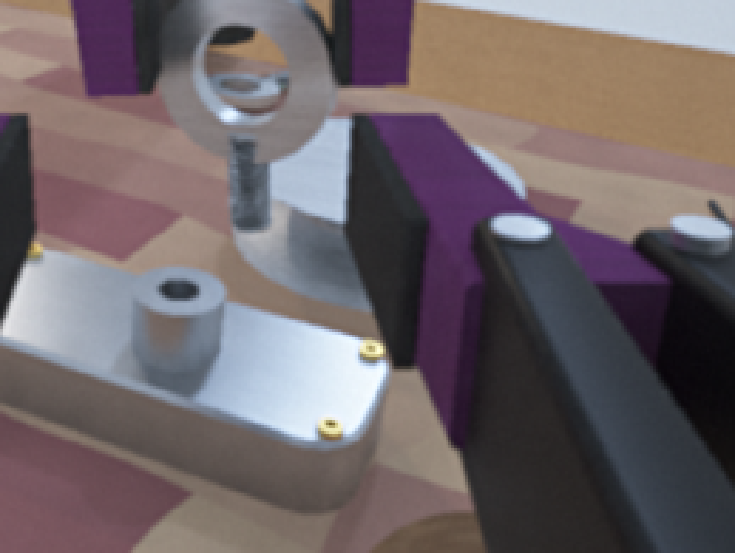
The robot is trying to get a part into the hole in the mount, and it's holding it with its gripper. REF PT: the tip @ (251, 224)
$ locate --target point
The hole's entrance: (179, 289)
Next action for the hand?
Swing the part's tail end 6° right, pivoting on its tip. Shift the part 12.9 mm left and 11.3 mm farther from the camera. Then guide it straight in.
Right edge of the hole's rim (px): (200, 291)
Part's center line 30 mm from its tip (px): (245, 67)
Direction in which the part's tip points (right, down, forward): [0.06, 0.93, 0.36]
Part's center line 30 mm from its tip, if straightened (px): (265, 68)
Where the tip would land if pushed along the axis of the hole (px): (242, 325)
